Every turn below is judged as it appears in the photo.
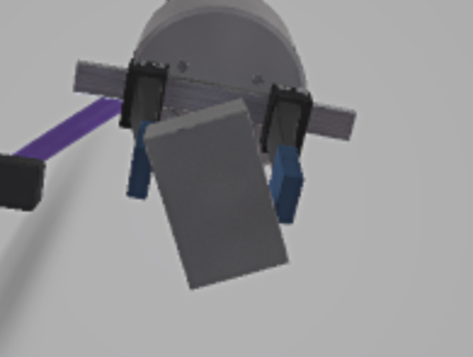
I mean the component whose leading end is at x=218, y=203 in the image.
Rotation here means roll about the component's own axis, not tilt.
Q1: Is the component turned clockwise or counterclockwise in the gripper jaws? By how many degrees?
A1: Counterclockwise, 26.5°
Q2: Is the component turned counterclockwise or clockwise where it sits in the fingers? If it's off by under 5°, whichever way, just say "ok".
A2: Counterclockwise
